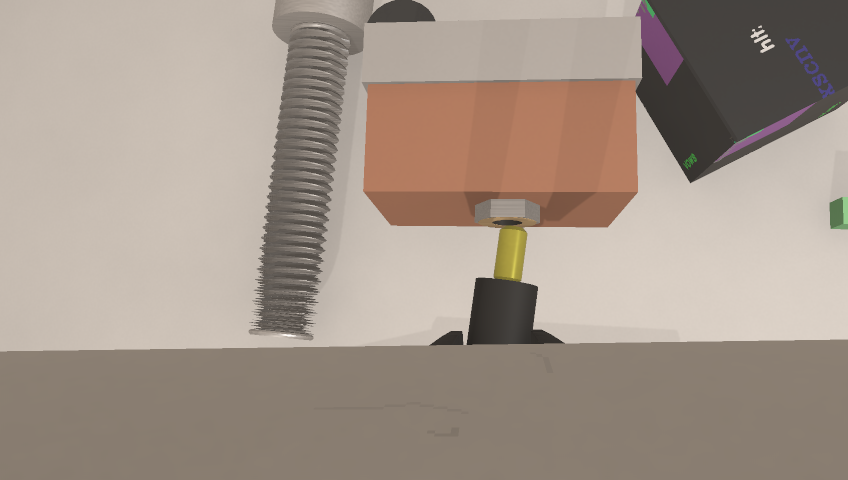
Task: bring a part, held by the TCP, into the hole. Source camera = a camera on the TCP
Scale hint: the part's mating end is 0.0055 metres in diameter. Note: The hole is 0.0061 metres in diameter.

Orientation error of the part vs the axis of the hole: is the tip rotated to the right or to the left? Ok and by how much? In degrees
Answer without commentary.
7° right
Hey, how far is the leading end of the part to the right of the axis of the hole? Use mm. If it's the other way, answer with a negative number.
1
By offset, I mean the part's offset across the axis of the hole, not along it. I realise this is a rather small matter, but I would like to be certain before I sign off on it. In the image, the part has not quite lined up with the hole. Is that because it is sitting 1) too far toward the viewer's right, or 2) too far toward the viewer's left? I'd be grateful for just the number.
1
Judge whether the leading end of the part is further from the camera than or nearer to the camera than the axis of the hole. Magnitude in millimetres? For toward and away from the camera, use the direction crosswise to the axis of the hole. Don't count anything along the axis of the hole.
3 mm nearer
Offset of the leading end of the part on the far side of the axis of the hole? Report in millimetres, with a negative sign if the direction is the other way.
-3
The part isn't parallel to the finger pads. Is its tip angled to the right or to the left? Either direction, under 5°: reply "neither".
right
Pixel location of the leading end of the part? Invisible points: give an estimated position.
(514, 227)
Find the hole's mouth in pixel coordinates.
(507, 222)
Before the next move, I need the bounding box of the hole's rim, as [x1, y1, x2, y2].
[492, 219, 522, 225]
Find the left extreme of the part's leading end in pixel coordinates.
(504, 226)
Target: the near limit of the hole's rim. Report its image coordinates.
(507, 219)
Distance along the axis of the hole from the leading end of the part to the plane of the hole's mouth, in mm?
2 mm
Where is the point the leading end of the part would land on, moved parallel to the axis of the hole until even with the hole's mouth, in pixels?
(514, 219)
